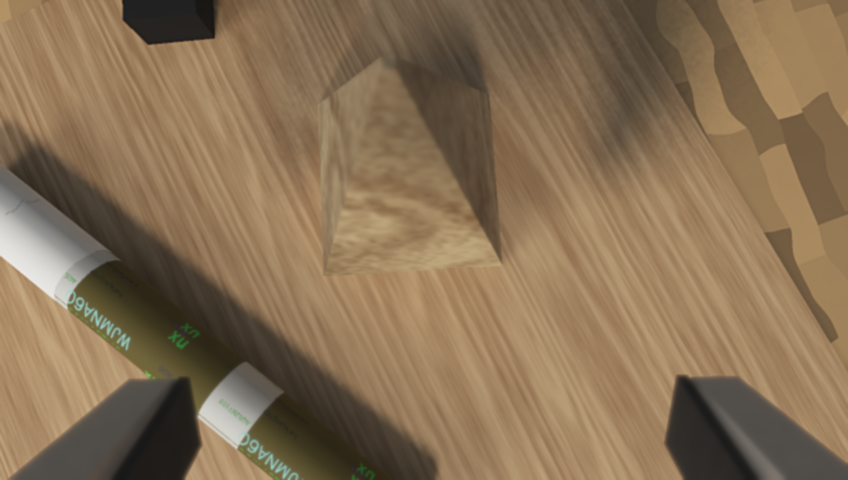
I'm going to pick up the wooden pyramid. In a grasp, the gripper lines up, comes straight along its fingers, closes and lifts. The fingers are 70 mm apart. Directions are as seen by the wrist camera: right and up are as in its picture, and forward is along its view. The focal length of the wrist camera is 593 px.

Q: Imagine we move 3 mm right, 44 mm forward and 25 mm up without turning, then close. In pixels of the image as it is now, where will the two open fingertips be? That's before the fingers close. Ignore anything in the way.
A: (287, 242) and (602, 240)

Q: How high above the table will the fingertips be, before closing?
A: 19 mm

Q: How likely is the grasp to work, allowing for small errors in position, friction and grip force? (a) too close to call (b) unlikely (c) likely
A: b
